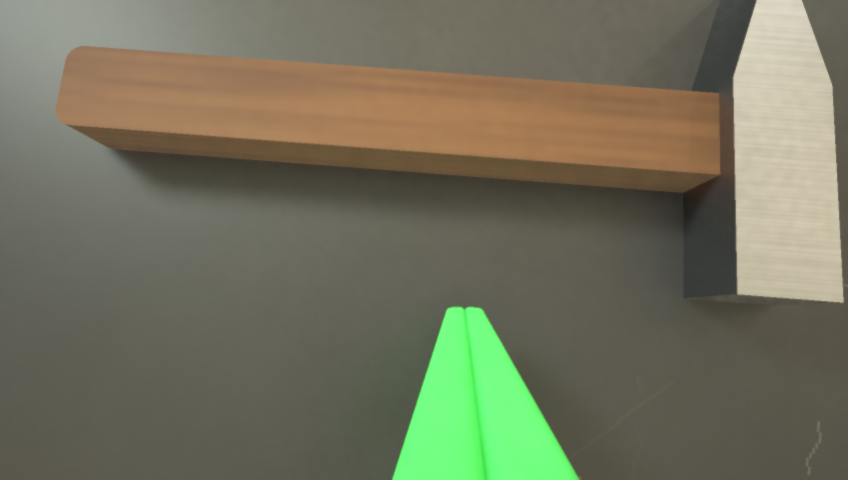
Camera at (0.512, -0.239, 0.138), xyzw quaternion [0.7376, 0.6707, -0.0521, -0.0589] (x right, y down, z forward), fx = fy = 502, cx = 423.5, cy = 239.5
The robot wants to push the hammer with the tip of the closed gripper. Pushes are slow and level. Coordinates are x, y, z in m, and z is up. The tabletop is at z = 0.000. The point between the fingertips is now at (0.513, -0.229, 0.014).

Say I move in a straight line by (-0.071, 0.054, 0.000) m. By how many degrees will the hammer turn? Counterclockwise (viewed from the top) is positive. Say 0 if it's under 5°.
-45
